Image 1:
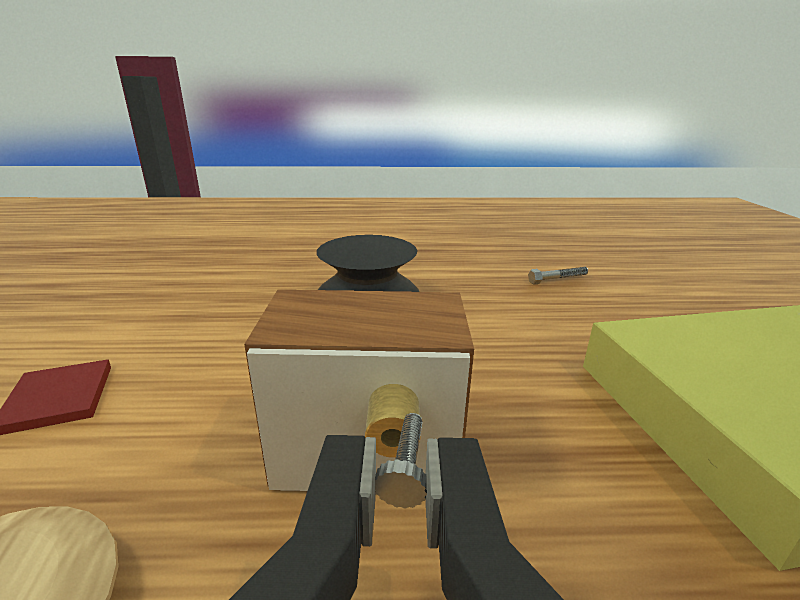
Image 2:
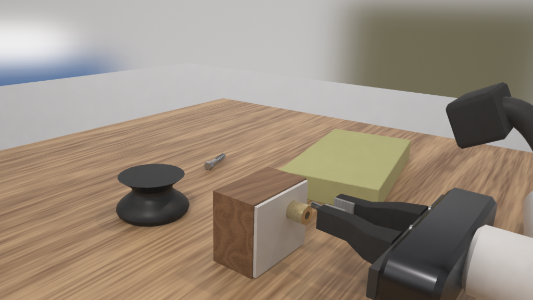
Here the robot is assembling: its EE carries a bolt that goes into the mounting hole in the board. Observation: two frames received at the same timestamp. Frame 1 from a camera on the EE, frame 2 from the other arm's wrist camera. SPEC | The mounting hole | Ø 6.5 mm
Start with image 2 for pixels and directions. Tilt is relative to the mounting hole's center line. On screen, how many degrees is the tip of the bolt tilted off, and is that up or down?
7.4°, up
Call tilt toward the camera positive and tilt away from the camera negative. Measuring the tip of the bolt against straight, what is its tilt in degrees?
-6.3°
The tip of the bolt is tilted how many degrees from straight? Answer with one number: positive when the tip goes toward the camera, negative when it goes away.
-6.3°
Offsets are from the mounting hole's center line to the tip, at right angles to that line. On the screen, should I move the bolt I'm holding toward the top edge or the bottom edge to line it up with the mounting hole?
bottom
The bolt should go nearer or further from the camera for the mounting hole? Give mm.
Nearer, 1.4 mm.
